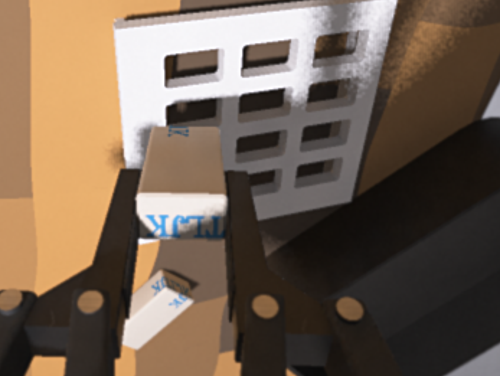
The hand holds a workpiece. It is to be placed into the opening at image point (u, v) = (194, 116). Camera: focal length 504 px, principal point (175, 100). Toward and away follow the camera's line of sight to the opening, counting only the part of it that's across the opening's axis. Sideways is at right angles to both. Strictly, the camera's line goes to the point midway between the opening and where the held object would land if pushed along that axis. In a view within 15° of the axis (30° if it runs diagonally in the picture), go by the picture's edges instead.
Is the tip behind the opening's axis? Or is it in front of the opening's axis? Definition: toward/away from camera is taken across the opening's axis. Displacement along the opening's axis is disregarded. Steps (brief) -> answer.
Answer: Tip at (185, 144), opening at (194, 116)
Gap along the axis ≈ 25.1 mm
Pushed straight in, it lands at (166, 102)
Its miss has a component of 24.6 px toward the viewer
Scale that way ≈ 2.31 px/mm
Offset = 24.6 / 2.31 = 10.6 mm
So: in front

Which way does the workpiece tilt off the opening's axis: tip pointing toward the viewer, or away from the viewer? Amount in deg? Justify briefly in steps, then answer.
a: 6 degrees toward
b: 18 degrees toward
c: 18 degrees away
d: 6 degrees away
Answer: Tip at (185, 144)
30 mm back along its center line: (182, 194)
If it were straight, that would be at (216, 213)
The difference has a component of 25.8 px toward the viewer
At about 2.81 px/mm, that's 25.8 / 2.81 = 9.2 mm
Its back end leans asin(9.2 / 30) = 18° that way, so its tip points away from the viewer
So: c

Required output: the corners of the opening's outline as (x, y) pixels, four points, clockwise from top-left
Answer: (164, 104), (222, 96), (221, 126), (165, 135)

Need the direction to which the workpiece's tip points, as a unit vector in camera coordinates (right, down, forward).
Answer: [0.04, -0.33, 0.94]
